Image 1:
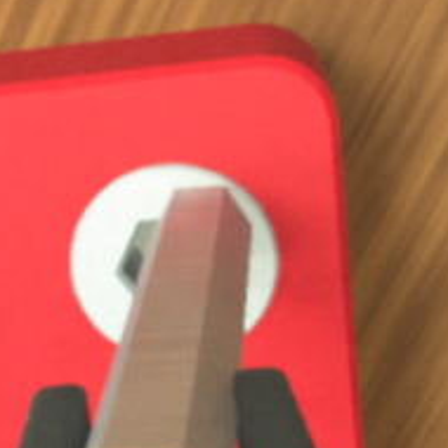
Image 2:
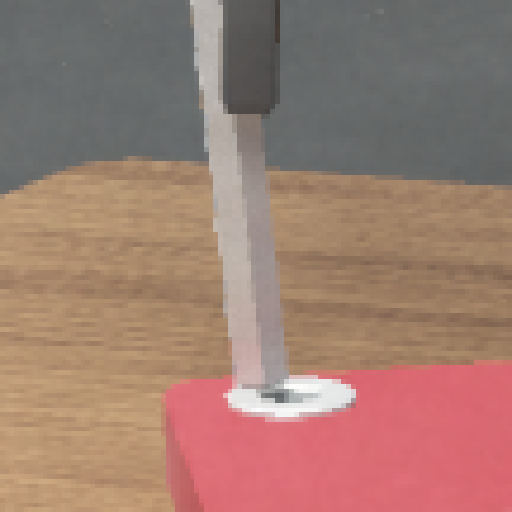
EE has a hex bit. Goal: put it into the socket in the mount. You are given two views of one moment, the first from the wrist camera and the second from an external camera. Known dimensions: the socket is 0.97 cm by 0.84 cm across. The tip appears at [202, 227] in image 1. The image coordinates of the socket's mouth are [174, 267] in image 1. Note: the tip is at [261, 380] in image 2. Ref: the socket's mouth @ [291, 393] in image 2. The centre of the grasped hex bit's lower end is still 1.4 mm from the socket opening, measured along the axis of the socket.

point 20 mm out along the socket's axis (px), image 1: [171, 354]
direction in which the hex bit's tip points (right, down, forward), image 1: [0.11, -0.32, 0.94]
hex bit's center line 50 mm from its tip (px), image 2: [224, 46]
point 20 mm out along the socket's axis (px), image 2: [286, 260]
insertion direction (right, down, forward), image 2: [0.00, 0.93, 0.37]
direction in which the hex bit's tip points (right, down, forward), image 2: [0.07, 0.90, 0.42]
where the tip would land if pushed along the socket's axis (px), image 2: [261, 389]
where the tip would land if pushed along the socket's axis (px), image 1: [202, 222]
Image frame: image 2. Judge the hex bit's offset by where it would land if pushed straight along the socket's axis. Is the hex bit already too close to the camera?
No
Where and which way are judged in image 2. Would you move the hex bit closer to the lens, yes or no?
Yes
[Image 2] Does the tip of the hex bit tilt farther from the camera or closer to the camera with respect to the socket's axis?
farther
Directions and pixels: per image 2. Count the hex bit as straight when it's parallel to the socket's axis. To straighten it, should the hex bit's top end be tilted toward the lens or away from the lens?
Away from the lens, 3 degrees.
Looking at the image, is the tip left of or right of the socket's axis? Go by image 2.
left
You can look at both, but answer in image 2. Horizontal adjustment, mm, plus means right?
4.3 mm
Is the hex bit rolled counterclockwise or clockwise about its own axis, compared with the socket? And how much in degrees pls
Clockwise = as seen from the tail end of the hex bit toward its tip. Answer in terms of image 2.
clockwise, 2°
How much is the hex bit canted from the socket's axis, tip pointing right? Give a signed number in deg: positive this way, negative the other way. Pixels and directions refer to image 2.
4
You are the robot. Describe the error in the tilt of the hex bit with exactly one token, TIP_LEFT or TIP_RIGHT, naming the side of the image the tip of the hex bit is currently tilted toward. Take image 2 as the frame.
TIP_RIGHT
